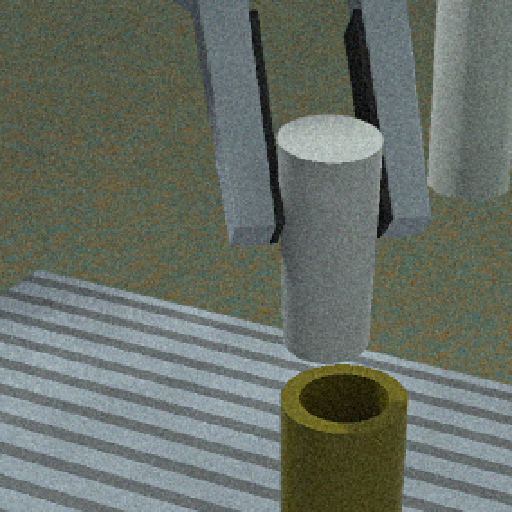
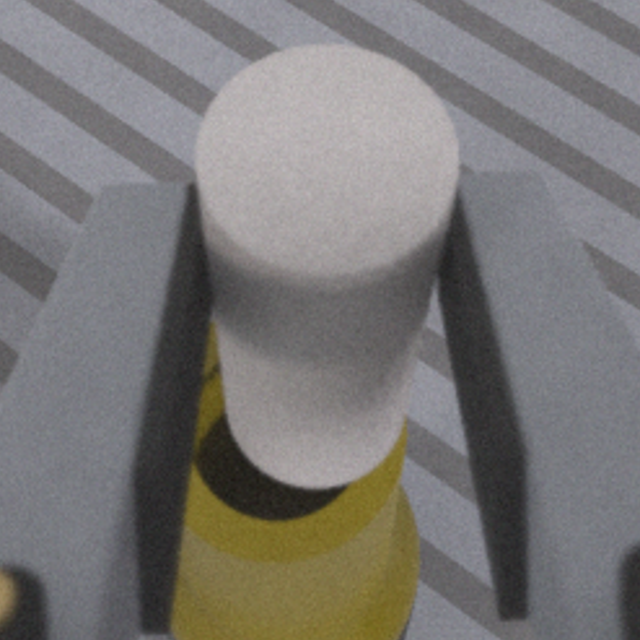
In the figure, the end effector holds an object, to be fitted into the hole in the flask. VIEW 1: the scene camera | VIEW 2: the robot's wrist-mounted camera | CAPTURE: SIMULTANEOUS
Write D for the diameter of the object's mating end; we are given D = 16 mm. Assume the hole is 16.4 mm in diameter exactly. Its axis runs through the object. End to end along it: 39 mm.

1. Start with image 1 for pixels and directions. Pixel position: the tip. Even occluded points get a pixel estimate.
(326, 338)
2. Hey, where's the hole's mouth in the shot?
(344, 397)
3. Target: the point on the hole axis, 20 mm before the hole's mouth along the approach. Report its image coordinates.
(347, 300)
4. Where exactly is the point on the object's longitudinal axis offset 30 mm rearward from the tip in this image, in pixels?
(329, 189)
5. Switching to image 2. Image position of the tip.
(316, 396)
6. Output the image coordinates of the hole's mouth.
(278, 426)
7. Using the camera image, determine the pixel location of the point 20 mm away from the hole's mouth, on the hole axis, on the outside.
(273, 354)
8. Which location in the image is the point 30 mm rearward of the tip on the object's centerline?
(324, 223)
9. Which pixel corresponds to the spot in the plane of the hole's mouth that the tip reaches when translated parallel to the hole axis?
(316, 437)
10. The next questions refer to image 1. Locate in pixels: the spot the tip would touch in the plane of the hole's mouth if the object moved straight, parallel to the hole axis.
(324, 396)
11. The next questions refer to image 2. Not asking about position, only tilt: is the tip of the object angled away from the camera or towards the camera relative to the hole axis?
towards
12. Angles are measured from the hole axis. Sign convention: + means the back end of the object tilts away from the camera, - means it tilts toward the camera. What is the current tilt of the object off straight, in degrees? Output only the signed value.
+5.4
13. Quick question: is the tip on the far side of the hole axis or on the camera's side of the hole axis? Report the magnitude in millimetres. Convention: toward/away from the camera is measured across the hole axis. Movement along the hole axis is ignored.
camera's side, 1.2 mm
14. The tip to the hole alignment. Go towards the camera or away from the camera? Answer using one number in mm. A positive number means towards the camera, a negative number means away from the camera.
-1.2
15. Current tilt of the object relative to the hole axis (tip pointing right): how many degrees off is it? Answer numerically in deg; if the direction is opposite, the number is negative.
-1.3
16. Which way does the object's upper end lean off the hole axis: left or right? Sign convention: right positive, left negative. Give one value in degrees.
1.3
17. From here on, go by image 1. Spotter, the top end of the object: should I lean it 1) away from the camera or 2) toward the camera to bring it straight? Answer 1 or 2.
1
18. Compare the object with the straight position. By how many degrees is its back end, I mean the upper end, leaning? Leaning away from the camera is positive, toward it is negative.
-5.6°
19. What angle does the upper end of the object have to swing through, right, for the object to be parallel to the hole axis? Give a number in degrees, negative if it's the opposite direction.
-0.1
